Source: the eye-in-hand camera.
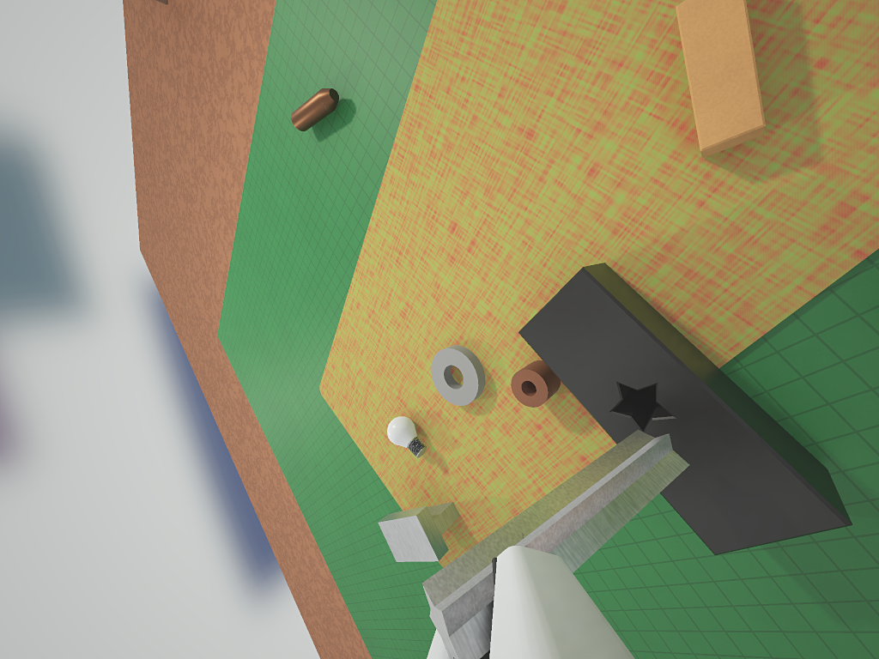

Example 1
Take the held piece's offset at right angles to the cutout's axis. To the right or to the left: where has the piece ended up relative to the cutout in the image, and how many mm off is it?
To the right, 10.9 mm
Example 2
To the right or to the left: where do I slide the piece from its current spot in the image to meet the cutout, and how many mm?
To the left, 10.9 mm
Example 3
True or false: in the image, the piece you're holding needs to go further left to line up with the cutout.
True
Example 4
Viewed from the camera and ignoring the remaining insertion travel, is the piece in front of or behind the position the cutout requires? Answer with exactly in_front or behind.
behind
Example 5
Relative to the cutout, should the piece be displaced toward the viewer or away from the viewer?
Toward the viewer
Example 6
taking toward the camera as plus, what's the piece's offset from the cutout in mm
-3.6 mm
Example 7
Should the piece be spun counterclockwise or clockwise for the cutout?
Clockwise
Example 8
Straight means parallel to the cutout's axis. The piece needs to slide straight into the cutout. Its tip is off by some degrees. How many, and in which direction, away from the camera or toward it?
10 degrees, toward the camera.
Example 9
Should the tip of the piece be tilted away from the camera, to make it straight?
Yes
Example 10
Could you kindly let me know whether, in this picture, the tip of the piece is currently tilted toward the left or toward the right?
The tip is tilted toward the right.
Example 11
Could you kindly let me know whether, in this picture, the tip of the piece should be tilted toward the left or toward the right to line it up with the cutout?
The tip should be tilted toward the left.
